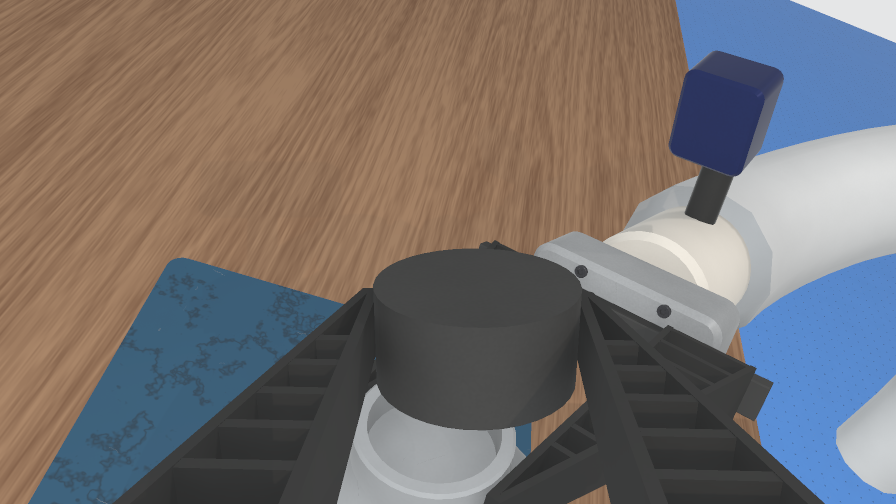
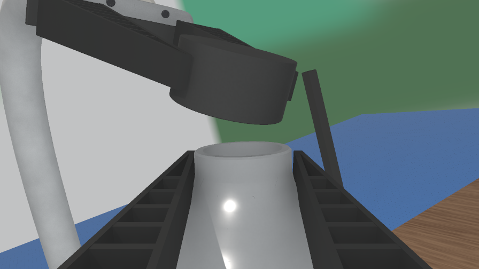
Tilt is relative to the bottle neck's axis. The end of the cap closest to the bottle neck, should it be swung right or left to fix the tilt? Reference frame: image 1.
It should be swung left.
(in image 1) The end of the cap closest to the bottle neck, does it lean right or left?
It leans right.
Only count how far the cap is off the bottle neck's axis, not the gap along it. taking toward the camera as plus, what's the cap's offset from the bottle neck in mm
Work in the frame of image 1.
-1.2 mm
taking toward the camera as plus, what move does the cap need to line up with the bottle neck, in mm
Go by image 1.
+1.2 mm
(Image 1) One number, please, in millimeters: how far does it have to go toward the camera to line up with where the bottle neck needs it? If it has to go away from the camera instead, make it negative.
+1.2 mm
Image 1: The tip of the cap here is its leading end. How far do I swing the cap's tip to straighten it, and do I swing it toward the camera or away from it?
15°, away from the camera
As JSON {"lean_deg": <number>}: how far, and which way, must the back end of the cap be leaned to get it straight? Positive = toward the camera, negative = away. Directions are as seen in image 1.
{"lean_deg": 15}
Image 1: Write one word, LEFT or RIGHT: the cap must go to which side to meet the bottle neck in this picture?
LEFT
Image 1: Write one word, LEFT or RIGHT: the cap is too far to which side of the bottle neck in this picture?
RIGHT
